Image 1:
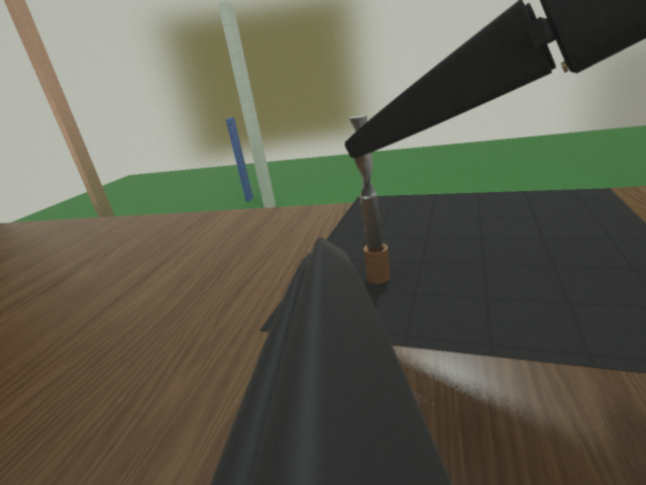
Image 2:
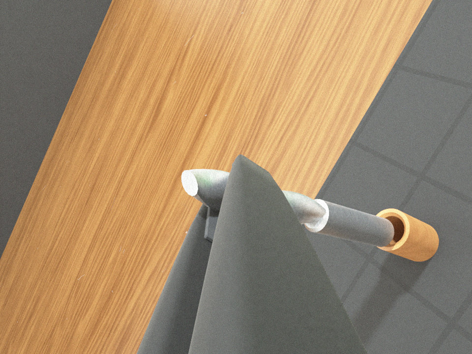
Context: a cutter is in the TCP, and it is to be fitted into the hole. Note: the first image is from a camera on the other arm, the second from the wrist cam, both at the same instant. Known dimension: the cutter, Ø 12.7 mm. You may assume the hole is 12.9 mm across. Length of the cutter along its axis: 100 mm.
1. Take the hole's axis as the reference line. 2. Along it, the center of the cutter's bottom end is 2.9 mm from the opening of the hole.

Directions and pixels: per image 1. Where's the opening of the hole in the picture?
(375, 247)
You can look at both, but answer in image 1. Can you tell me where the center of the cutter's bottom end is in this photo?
(374, 246)
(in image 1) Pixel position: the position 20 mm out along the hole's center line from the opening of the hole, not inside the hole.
(373, 225)
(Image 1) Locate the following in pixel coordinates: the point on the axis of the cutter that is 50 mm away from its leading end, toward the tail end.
(367, 187)
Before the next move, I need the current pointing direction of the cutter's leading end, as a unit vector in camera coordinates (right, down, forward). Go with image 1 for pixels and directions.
[0.18, 0.85, 0.49]
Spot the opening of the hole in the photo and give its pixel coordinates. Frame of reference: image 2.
(389, 229)
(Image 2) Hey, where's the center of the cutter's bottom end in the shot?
(382, 232)
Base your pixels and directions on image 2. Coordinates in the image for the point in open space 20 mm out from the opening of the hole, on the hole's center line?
(363, 218)
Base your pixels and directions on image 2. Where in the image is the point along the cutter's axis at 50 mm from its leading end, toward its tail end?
(304, 212)
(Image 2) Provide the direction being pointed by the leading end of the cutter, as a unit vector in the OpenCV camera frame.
[0.78, 0.23, 0.58]
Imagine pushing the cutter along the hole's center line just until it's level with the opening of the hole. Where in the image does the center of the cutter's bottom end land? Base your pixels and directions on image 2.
(386, 234)
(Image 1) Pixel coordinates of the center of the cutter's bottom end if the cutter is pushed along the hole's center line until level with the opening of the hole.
(375, 249)
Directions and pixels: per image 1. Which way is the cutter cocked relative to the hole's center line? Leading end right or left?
Right
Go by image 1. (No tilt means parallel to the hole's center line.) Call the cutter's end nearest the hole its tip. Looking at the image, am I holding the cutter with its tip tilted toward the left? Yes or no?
No
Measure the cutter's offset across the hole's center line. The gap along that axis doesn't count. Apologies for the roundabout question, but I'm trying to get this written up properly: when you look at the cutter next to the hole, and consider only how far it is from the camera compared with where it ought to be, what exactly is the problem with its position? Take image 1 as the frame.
It's too close to the camera
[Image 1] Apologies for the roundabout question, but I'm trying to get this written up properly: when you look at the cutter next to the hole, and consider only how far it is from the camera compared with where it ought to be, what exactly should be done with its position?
Move it farther from the camera
